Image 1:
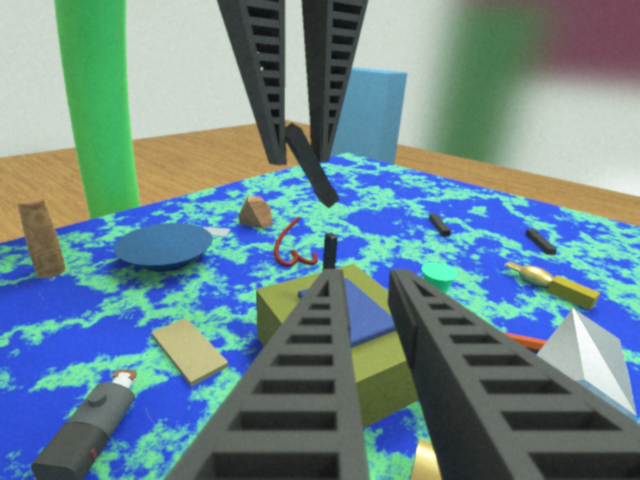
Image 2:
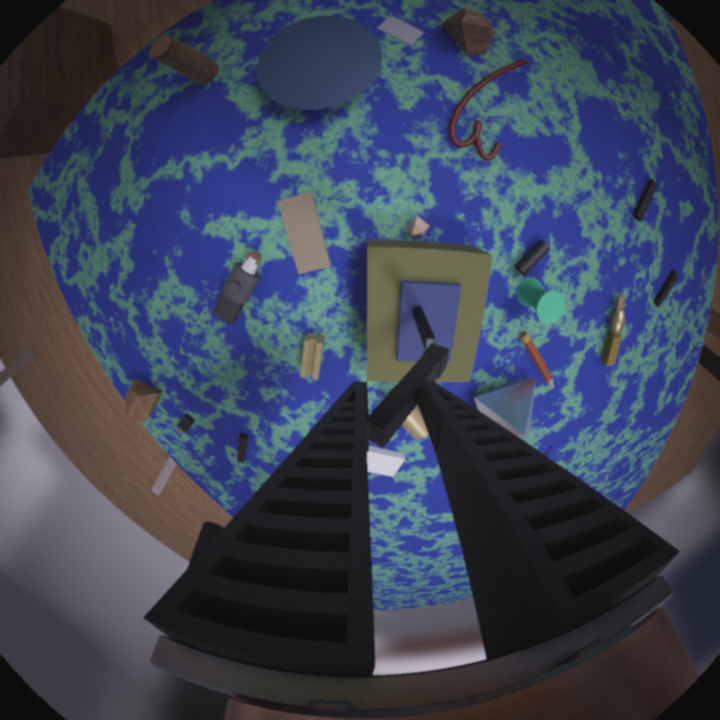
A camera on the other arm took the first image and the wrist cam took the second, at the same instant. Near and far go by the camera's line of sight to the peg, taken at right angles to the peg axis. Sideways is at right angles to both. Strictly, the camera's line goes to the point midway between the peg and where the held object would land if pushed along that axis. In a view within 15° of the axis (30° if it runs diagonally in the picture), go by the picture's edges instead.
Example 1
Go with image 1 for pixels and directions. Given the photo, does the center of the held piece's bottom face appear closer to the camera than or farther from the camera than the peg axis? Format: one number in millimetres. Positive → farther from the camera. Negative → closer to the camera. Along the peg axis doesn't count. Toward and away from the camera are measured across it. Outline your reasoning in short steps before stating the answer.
Image 1: leading end at (329, 200), peg at (331, 234)
Image 2: leading end at (439, 355), peg at (429, 343)
Let g be the gap along the axis, d the offset away from image 1's camera, and s the offset to the right in image 1
s ≈ -2.7 mm
In image 1 it looks 22.1 mm out along the axis: 0.9 g + 0.43 d = 22.1
In image 2 it looks 2.2 mm across the axis (right is positive): 0.85 d + 0.52 s = 2.2
Solving: g = 22.5 mm, d = 4.2 mm
Answer: 4.2
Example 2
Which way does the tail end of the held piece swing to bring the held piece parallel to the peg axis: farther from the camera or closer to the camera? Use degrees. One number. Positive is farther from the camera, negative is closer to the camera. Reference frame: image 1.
26
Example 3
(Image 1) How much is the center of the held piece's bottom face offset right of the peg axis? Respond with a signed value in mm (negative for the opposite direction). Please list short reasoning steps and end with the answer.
Leading end at (329, 200), peg at (331, 234)
Gap along the axis ≈ 22.5 mm
Pushed straight on, it lands at (327, 231)
Its miss has a component of 4.0 px left
Scale that way ≈ 1.49 px/mm
Offset = 4.0 / 1.49 = 2.7 mm
Answer: -2.7
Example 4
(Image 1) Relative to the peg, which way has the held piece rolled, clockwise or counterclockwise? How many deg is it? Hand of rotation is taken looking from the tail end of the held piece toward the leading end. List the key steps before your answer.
Across its leading end, its midline runs from (323, 205) to (335, 195)
Matched to the peg, that would run from (323, 205) to (335, 195)
So it's rolled about 0°
Answer: 0°
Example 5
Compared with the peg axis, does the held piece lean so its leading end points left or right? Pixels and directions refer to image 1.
right
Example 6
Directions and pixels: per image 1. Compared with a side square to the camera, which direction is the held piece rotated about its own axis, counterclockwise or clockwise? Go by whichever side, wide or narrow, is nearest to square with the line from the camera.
counterclockwise
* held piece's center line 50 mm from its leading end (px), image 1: (297, 141)
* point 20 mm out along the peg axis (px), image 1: (333, 206)
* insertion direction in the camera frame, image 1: [-0.05, 0.89, 0.45]
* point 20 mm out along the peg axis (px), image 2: (436, 361)
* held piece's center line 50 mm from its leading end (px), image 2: (386, 420)
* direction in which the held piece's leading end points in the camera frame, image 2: [0.59, -0.50, 0.63]
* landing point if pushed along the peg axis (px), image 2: (430, 335)
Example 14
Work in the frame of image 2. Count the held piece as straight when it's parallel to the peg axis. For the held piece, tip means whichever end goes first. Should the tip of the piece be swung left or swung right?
It should be swung left.
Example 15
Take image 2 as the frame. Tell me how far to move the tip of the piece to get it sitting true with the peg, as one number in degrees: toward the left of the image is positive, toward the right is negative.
33°
